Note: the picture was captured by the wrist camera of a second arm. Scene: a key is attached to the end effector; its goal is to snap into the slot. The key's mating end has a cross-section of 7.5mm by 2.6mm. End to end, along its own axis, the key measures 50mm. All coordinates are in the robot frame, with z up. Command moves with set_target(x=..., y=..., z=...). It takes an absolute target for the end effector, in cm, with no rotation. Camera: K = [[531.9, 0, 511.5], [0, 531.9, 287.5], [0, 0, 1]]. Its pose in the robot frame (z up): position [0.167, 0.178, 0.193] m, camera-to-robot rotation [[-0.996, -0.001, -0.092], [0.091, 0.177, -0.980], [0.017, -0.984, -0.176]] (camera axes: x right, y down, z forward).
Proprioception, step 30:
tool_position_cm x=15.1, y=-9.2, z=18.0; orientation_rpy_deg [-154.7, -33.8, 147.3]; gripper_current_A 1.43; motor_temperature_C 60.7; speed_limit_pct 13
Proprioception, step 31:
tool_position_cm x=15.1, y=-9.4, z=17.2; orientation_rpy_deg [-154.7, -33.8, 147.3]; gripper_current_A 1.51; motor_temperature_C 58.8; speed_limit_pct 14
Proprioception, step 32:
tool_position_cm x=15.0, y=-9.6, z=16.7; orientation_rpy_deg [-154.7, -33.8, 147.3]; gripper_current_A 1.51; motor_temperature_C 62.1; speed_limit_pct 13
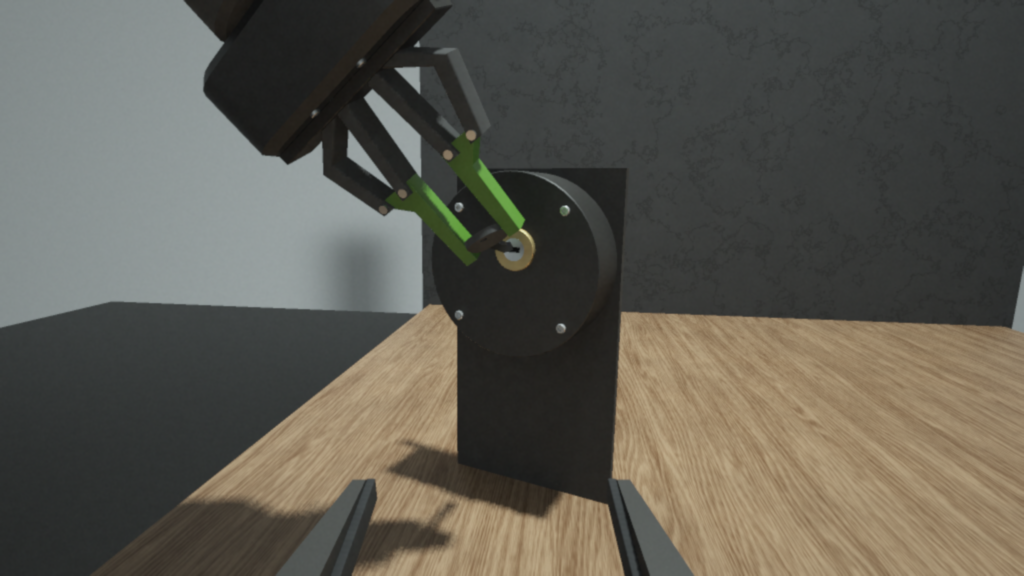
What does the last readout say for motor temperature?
62.1 C
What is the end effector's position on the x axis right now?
15.0
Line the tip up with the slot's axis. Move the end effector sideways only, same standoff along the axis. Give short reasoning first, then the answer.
Now at x=15.0, y=-9.6, z=16.7
Move by x=0.0, y=0.0, z=-0.1
x: 15.0 + 0.0 = 15.0
y: -9.6 + 0.0 = -9.6
z: 16.7 - 0.1 = 16.6
Answer: set_target(x=15.0, y=-9.6, z=16.6)
